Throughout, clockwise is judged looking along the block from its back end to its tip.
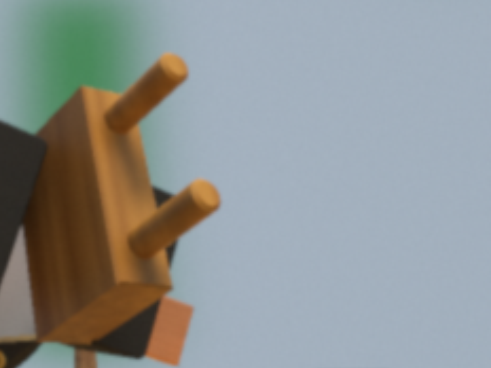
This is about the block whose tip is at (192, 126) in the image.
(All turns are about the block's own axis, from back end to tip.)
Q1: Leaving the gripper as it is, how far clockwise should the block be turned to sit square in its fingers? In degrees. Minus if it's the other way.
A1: -17.0
